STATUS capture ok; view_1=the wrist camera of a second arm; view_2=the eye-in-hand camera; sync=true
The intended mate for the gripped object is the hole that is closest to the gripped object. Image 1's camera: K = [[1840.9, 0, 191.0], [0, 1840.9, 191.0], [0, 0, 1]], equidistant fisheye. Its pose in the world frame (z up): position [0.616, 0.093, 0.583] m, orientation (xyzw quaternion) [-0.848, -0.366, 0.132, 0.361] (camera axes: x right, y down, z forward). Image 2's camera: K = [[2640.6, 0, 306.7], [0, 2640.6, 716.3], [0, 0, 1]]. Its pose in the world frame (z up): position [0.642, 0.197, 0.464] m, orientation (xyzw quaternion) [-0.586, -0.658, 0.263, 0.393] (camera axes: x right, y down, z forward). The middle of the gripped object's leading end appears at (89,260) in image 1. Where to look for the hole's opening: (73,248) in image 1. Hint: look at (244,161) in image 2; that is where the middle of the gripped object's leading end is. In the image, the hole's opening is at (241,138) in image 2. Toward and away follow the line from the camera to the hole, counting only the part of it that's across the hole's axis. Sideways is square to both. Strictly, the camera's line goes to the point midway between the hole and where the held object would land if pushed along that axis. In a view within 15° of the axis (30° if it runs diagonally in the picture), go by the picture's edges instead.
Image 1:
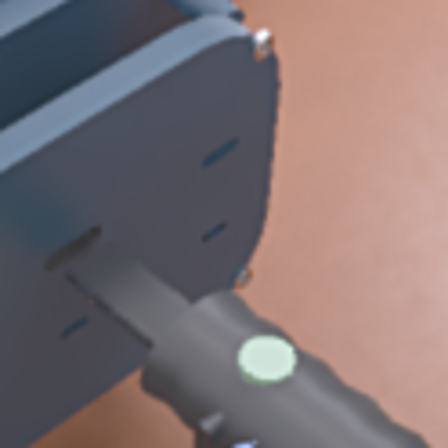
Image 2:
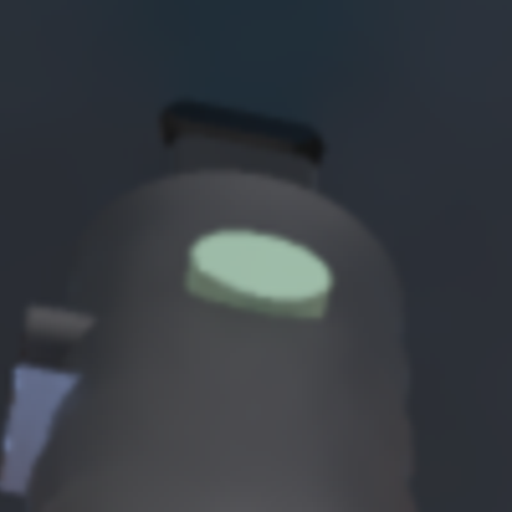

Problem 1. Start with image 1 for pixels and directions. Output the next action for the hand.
It's lined up and straight, so push it straight in.

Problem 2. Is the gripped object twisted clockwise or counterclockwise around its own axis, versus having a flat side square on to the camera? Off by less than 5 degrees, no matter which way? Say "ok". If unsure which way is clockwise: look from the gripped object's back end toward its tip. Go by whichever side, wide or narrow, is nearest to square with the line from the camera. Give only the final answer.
clockwise
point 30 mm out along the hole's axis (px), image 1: (231,376)
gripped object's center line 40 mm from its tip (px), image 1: (306,435)
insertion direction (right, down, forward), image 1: [-0.70, -0.53, 0.49]
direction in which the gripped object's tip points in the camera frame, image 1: [-0.70, -0.53, 0.49]
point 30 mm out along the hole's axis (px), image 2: (226,360)
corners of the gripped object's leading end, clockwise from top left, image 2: (178,131), (316,159), (309,191), (172,163)
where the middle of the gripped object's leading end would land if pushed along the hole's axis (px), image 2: (245,143)
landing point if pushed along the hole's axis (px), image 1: (75,248)

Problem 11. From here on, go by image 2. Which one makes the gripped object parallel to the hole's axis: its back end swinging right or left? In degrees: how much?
0 degrees
